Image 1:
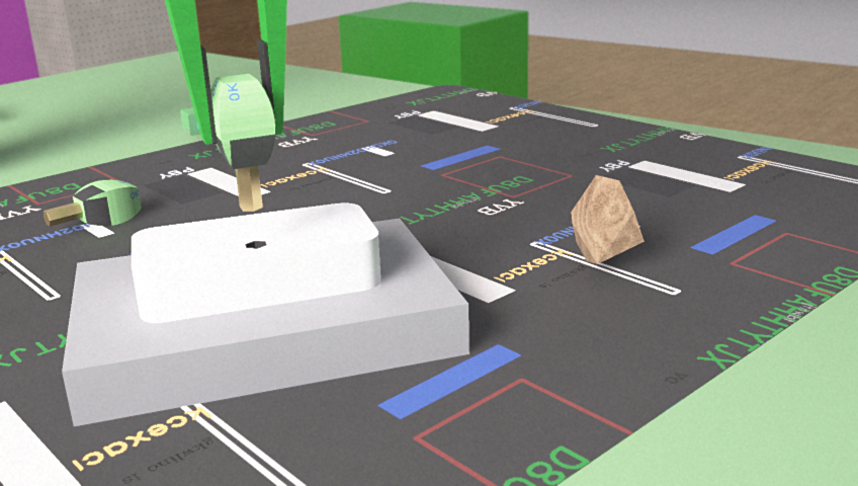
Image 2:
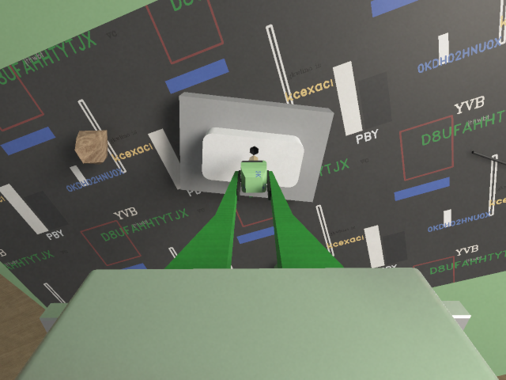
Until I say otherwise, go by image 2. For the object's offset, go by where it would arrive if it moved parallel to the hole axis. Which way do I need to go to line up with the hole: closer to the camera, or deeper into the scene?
Closer to the camera.

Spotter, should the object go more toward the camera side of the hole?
Yes

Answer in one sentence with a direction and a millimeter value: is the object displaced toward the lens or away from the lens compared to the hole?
It is displaced 2.7 mm away from the lens.
